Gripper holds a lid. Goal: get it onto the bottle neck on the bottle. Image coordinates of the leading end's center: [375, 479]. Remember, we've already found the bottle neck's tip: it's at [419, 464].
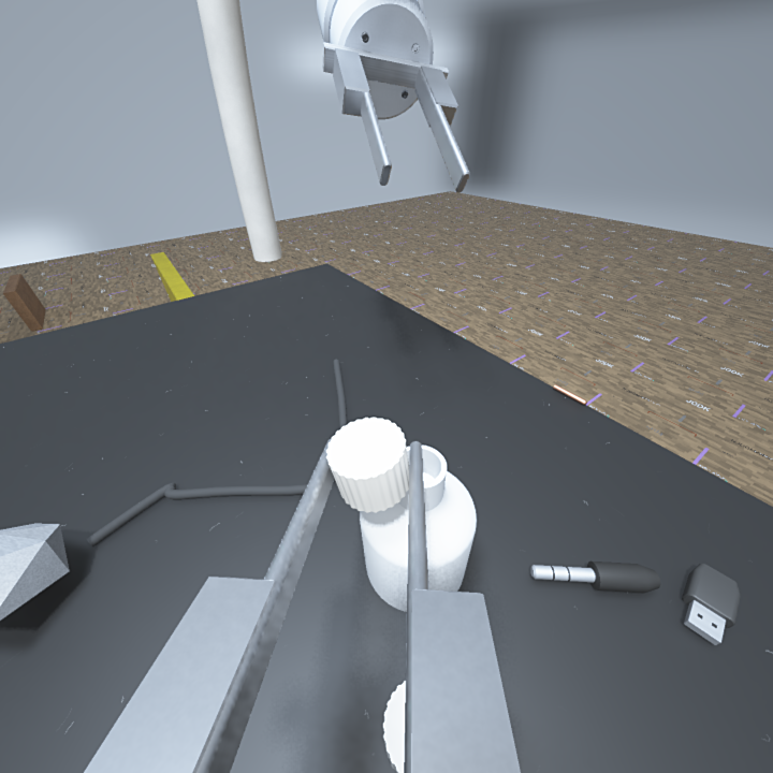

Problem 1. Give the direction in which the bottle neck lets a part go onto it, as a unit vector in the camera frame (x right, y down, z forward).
[0.02, 0.79, 0.62]

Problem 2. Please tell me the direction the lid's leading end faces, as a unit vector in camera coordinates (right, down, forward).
[0.15, 0.77, 0.62]

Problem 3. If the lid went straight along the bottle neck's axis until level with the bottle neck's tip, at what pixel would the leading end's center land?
[375, 482]

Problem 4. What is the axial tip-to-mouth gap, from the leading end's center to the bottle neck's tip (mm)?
1.9

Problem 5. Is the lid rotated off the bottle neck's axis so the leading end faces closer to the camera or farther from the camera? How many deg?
1° farther

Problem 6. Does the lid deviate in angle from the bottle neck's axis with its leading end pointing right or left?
right

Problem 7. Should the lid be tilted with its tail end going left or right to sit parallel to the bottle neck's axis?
right

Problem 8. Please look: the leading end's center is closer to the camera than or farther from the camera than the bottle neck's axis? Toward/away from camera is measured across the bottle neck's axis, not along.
closer

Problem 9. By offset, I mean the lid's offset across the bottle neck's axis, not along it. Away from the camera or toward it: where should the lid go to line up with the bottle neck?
Away from it

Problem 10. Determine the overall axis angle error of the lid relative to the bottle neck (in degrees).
7
